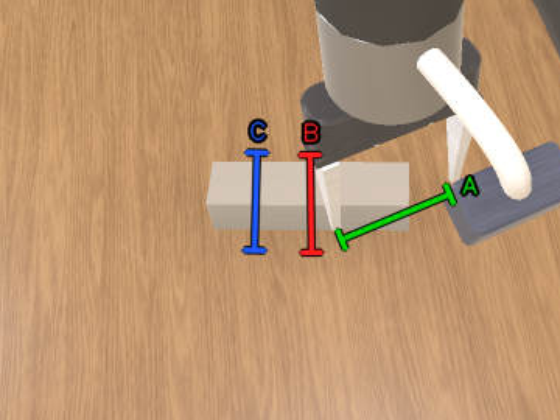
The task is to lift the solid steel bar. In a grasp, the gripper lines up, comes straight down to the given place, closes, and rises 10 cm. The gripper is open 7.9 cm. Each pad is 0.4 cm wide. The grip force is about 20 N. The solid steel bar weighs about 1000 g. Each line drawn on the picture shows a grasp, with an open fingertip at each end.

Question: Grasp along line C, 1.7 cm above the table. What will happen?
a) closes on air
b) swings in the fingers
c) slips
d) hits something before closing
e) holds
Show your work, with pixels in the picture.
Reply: Open fingertips: (257, 152) and (254, 250)
Way in: clear.
The fingers overlap it by 1.2 cm from their tips.
Width at the pads: 3.4 cm
Once gripped, the pads press on it head-on.
Weight: about 1000 g
Center of mass: (311, 196), 3.6 cm horizontally from the middle of where it's gripped
That's more twist than the pads can resist.
Answer: b
